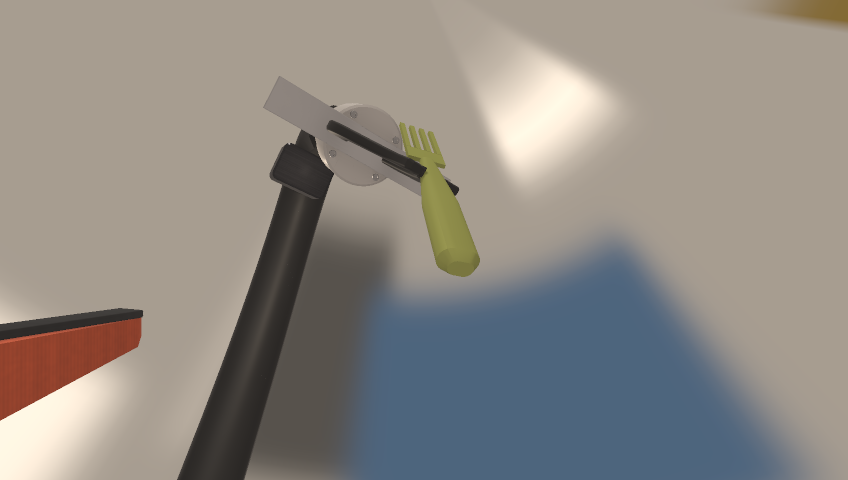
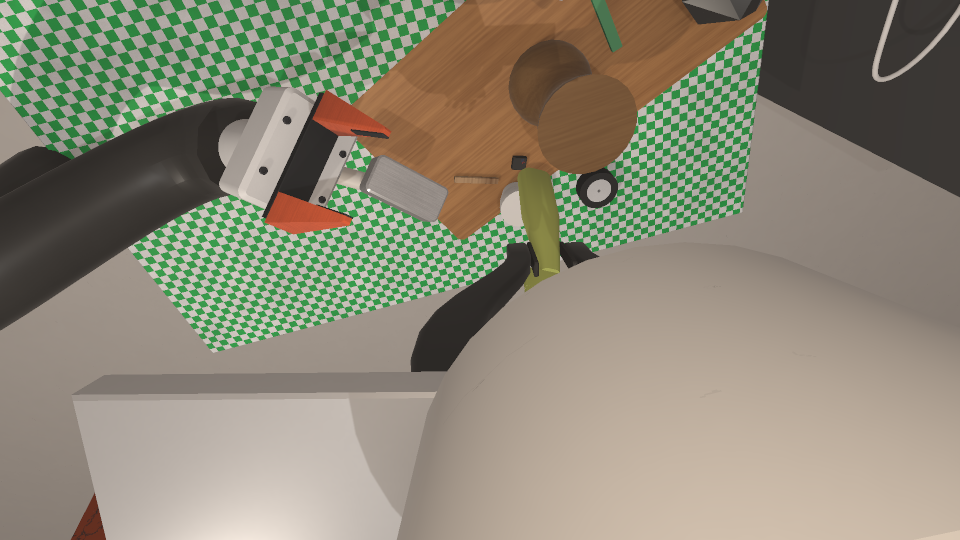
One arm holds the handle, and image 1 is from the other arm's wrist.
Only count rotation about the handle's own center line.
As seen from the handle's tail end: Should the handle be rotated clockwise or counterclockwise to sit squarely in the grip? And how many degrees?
Counterclockwise, 15.7°
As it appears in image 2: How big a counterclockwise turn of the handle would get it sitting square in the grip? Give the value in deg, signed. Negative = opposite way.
15.7
